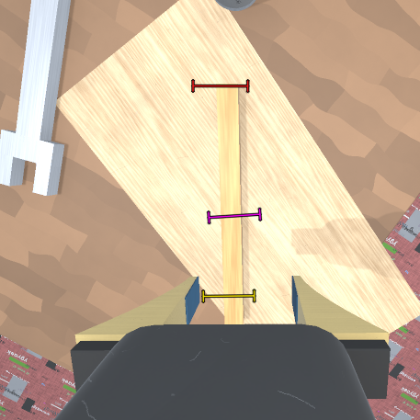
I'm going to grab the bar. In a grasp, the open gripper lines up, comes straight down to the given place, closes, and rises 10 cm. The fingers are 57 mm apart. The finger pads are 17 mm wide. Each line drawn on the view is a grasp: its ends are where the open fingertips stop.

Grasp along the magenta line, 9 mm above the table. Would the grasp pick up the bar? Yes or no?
Yes
